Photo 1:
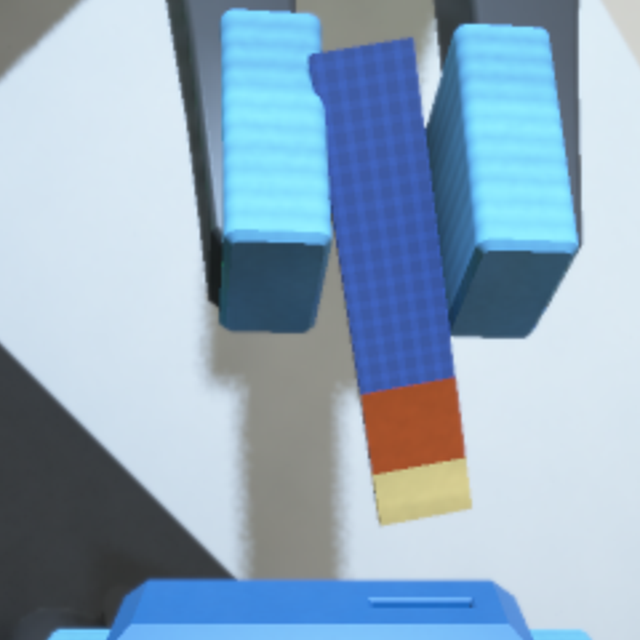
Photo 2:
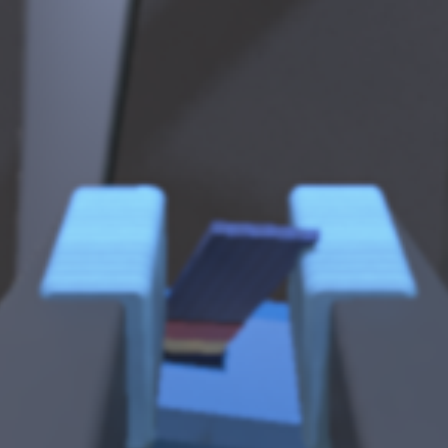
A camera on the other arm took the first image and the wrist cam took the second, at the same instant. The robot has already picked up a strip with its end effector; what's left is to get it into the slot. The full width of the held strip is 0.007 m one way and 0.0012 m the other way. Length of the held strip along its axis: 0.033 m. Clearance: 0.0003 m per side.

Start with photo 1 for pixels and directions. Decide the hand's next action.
Swing the strip's back end 9° right, pivoting on its tip. Twist it 7° clockwise, as seen from its back end. Shift the strip 0.7 mm to the near side. Then push it straight in.
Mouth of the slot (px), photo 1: [421, 602]
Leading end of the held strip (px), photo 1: [425, 515]
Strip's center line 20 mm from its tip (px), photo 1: [387, 243]
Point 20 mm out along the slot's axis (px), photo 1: [430, 339]
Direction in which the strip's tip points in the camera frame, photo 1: [0.16, 0.93, 0.33]
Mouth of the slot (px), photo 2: [182, 355]
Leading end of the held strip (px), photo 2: [181, 344]
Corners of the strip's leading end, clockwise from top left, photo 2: [140, 335], [220, 339], [220, 352], [140, 349]
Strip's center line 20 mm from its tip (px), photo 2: [227, 283]
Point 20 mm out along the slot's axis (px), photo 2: [185, 292]
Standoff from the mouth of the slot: 6.8 mm
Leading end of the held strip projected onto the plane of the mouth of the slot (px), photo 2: [180, 363]
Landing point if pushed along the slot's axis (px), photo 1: [422, 599]
